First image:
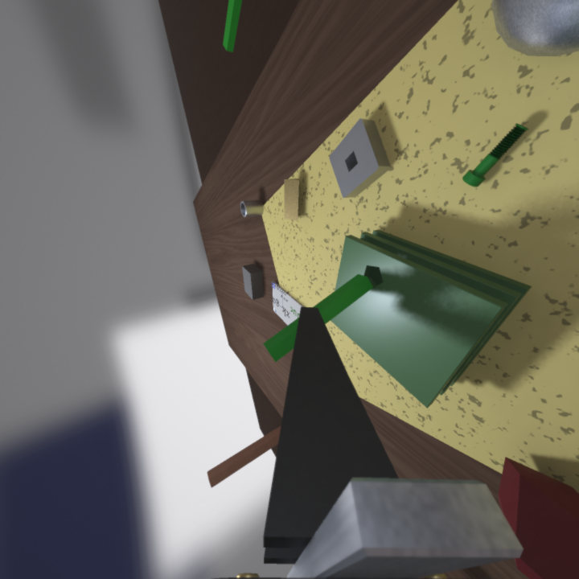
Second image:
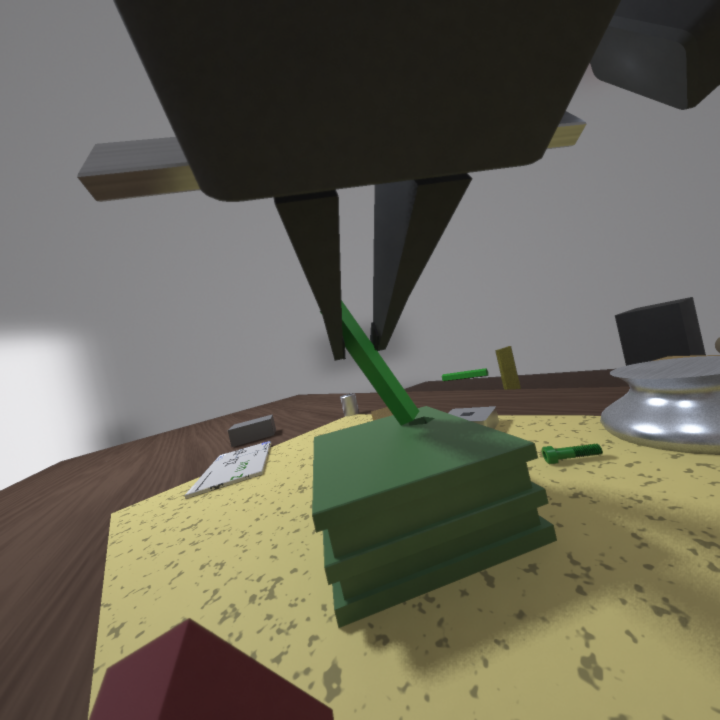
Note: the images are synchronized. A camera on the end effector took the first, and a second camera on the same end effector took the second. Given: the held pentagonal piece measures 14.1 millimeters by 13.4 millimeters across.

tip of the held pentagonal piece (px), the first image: (364, 282)
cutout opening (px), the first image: (372, 276)
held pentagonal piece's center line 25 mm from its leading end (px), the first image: (337, 302)
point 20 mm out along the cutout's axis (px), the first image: (351, 283)
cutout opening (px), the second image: (420, 420)
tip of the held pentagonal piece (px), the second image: (409, 417)
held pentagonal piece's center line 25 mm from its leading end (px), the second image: (385, 383)
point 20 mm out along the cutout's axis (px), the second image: (412, 387)
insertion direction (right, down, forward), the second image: [0.23, 0.97, 0.01]
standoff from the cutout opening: 2.9 mm
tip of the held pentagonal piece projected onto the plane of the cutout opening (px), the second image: (410, 422)
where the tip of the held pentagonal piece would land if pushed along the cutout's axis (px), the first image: (367, 281)

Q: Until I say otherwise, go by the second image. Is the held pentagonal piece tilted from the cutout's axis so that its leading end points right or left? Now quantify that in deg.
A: 21.3° right

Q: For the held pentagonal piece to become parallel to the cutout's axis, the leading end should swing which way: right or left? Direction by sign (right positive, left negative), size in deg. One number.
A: -21.3

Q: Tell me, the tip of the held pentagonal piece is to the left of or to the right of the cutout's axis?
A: left

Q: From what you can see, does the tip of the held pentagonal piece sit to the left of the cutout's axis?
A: yes

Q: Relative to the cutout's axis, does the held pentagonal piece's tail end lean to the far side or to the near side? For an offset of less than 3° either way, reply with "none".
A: near side

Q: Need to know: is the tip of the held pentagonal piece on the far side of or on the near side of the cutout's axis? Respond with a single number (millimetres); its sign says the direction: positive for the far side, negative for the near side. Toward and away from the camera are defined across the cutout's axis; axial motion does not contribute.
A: 0.8

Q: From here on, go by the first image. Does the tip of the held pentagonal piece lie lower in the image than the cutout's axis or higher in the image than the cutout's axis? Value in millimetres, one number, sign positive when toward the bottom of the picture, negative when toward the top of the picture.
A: 2.2

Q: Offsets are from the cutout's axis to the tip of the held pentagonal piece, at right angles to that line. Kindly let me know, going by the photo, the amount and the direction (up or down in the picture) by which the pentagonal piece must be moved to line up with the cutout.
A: Up, 2.2 mm
